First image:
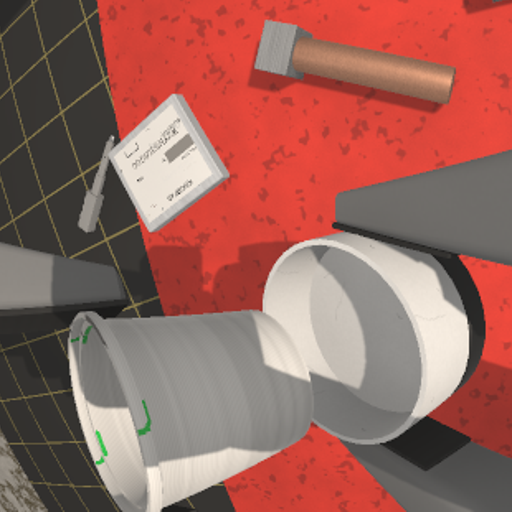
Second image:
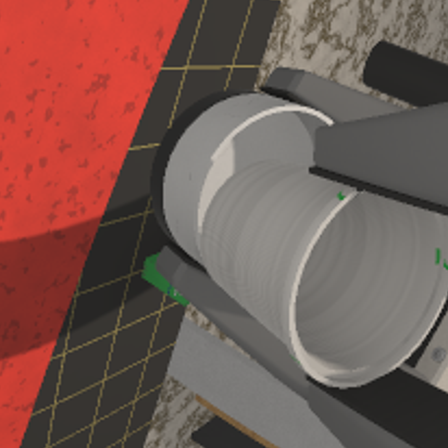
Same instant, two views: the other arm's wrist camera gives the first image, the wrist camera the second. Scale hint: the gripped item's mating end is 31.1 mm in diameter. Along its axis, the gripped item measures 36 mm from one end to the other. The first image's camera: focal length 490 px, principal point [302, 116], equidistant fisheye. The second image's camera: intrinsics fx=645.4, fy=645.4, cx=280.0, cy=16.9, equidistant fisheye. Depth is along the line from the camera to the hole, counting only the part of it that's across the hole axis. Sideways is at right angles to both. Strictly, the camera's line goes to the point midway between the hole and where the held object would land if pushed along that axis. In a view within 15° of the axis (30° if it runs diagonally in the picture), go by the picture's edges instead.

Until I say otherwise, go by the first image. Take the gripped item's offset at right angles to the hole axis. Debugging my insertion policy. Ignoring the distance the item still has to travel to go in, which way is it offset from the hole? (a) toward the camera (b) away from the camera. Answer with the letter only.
b
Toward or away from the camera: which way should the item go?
Toward the camera
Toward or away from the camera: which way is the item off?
Away from the camera
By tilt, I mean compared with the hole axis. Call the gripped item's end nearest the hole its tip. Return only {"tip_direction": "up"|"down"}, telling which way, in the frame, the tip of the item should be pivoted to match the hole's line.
{"tip_direction": "up"}
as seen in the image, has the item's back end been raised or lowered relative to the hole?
it's been raised.
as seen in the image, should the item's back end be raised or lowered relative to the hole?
it should be lowered.
